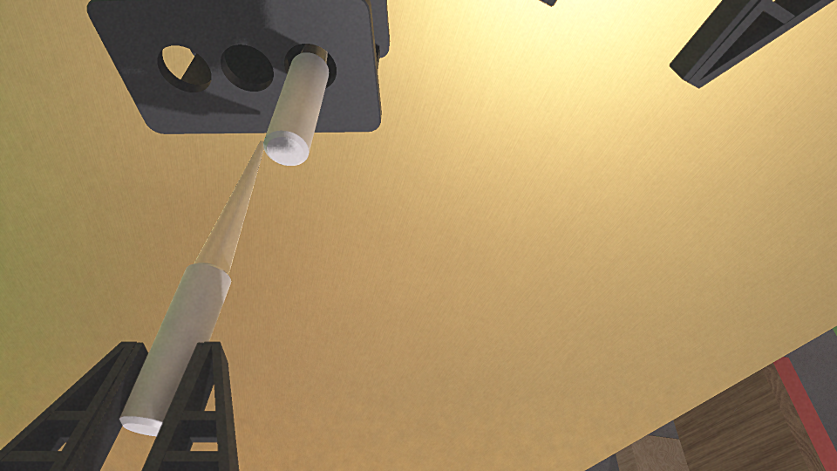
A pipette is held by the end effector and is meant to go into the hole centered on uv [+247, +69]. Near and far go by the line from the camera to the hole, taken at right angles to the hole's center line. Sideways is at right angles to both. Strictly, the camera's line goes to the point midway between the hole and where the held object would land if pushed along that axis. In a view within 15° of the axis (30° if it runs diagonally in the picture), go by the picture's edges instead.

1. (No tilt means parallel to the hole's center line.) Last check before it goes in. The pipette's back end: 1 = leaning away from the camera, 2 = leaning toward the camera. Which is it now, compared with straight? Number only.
1
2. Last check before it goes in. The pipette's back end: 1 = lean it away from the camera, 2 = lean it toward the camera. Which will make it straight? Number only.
2
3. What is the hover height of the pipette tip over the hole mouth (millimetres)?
11.9 mm
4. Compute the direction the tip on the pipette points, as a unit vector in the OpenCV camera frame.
[0.09, -0.80, 0.60]
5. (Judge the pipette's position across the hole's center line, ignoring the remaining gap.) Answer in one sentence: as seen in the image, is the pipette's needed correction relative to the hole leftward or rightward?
Its needed correction is leftward.
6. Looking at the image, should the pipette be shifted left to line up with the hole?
Yes
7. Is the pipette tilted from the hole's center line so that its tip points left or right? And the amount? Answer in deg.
Right, 1°
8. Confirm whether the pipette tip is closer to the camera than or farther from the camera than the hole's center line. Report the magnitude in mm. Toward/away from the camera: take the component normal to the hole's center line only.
Farther, 12.5 mm
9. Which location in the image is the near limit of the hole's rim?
(254, 48)
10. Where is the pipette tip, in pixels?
(262, 142)
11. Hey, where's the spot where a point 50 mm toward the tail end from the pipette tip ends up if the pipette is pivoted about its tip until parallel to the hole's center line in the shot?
(211, 286)
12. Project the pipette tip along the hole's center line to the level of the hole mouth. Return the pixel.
(271, 118)
